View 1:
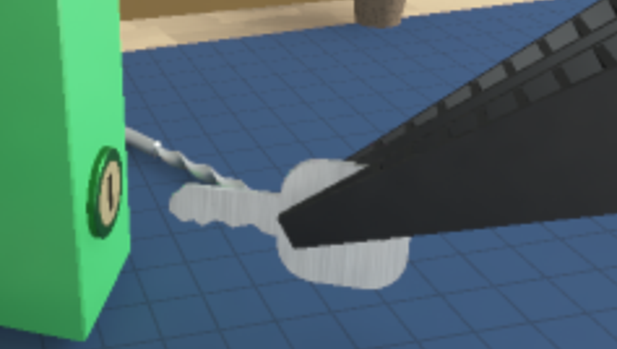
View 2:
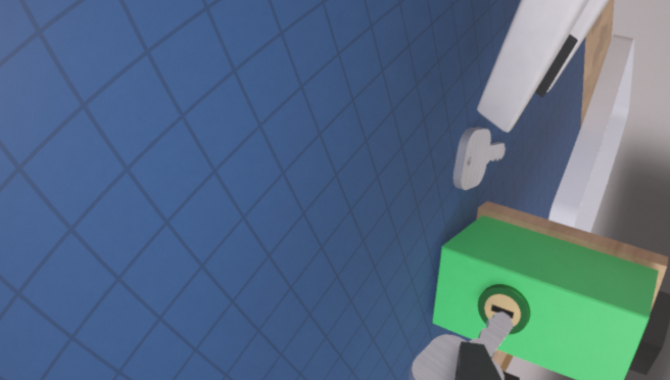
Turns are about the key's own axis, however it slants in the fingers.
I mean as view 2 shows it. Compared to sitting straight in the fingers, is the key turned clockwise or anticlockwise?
clockwise

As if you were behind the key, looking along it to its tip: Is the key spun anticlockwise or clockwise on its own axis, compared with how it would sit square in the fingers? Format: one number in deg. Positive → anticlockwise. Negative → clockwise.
-9
